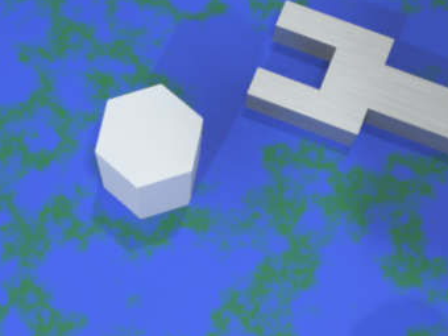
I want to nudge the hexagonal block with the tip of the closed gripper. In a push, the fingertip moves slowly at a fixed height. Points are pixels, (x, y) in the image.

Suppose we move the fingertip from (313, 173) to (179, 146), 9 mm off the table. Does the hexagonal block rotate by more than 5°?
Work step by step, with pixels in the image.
In the image, it goes mostly left.
The center of mass is at (150, 154). Projected to the push's height, it's at (151, 163).
The push's line passes above the center of mass.
Pushing left, above the center of mass, turns it counterclockwise.
Answer: Yes
